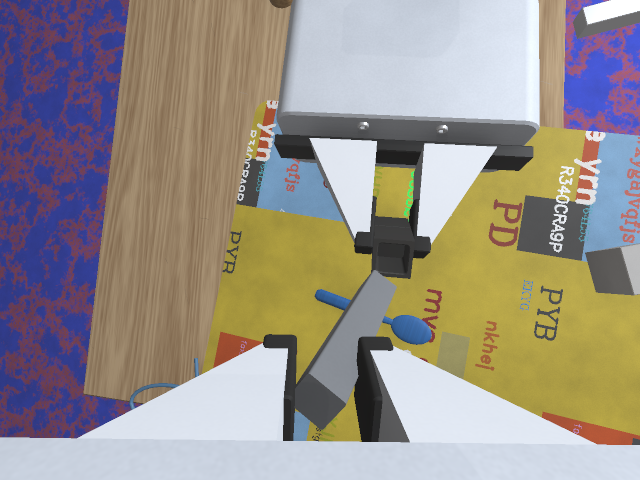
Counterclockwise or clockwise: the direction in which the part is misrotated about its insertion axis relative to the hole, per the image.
clockwise

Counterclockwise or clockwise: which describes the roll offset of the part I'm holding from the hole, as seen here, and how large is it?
Clockwise, 31°.

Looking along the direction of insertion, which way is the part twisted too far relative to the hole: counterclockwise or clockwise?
clockwise

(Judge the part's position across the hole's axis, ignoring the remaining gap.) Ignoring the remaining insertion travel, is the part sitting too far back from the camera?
Yes.

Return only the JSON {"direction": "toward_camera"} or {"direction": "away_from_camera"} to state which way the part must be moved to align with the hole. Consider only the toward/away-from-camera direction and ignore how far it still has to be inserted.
{"direction": "toward_camera"}

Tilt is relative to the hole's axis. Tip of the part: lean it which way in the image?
Left

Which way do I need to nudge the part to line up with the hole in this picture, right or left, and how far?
Right, 7 mm

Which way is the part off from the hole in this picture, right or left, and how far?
Left, 7 mm

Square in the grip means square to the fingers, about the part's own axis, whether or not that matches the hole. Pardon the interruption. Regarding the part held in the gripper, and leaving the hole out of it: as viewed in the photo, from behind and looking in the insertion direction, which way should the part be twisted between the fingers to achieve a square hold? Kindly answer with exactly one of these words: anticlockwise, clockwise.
anticlockwise
